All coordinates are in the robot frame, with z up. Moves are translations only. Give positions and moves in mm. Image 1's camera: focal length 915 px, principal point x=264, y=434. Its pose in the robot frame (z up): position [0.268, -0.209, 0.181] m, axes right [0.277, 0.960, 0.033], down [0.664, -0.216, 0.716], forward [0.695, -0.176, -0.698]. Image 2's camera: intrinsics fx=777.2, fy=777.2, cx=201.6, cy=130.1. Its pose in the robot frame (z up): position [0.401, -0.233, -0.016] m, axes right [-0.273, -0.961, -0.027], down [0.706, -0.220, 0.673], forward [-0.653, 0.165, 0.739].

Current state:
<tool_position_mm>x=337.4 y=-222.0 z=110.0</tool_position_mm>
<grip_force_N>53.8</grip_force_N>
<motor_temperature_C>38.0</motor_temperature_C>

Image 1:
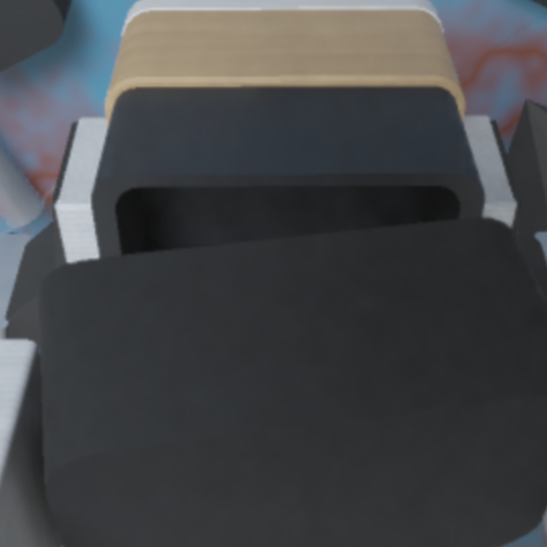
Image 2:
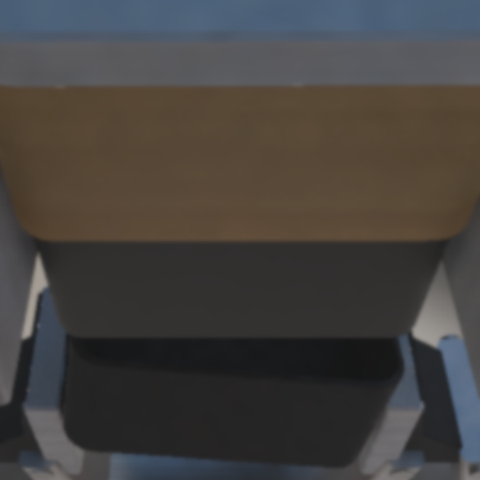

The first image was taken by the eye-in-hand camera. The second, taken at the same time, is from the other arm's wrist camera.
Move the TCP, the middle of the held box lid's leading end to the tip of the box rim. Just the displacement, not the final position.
x=3.1 y=0.9 z=-17.2
